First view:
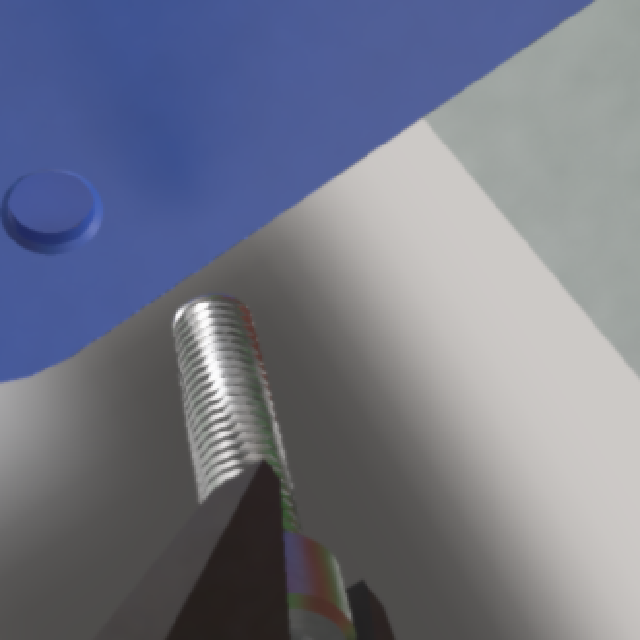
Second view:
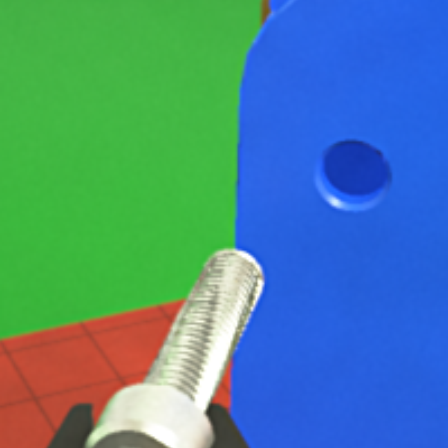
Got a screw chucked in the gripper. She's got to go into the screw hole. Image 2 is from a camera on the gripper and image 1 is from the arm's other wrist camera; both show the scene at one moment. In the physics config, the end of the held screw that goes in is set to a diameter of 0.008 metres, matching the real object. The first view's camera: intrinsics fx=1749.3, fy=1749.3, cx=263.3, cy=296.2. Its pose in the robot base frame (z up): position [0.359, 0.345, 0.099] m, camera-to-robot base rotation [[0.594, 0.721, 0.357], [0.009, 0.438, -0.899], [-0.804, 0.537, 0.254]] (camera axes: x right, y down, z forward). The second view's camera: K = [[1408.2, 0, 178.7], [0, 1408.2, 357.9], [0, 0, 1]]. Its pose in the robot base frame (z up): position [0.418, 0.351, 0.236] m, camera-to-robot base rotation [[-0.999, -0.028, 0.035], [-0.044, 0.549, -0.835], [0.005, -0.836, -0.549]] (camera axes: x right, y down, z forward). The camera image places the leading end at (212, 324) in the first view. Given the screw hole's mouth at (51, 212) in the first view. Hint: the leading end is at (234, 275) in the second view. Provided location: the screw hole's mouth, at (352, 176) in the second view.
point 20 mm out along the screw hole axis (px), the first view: (58, 331)
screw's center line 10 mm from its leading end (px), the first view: (225, 391)
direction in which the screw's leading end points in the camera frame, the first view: [-0.14, -0.59, 0.80]
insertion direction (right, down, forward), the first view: [-0.13, -0.57, 0.81]
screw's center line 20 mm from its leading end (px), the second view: (193, 359)
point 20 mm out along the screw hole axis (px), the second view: (328, 248)
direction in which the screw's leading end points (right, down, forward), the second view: [0.27, -0.53, 0.81]
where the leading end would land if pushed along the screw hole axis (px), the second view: (256, 225)
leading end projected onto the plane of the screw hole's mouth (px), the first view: (198, 243)

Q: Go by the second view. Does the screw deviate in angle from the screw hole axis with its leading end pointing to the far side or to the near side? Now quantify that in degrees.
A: 0°

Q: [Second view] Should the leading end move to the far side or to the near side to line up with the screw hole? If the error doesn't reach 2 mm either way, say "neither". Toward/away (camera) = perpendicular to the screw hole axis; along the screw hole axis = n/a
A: near side

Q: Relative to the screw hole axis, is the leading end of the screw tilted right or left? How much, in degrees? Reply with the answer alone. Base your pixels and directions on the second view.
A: 1° right

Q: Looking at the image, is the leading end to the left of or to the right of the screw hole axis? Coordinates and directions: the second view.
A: left

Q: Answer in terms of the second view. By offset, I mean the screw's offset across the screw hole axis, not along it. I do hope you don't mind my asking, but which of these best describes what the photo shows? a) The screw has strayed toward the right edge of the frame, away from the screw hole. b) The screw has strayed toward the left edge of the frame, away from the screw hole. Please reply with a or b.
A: b

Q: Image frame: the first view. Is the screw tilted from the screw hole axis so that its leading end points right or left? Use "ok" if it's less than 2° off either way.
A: ok

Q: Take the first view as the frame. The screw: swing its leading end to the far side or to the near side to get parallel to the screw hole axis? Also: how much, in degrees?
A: 1° to the far side

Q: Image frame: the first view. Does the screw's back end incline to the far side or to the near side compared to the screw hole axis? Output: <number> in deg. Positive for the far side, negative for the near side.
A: 1

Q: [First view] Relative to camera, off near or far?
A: Far

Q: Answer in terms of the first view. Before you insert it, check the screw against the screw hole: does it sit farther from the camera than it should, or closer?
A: Farther

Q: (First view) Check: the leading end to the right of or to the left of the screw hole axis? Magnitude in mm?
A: 14 mm right
